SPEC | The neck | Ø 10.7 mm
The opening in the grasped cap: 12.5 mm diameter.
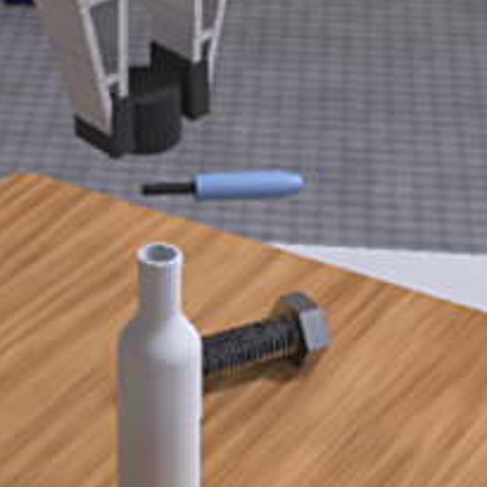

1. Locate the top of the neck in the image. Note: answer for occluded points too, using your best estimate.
[159, 253]
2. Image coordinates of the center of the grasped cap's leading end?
[144, 135]
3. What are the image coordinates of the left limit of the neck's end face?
[137, 253]
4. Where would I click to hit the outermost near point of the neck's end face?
[159, 264]
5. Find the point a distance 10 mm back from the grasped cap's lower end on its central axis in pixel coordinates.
[142, 99]
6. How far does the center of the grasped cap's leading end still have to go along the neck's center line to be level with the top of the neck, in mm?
33.5 mm
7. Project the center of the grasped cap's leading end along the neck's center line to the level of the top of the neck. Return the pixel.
[144, 260]
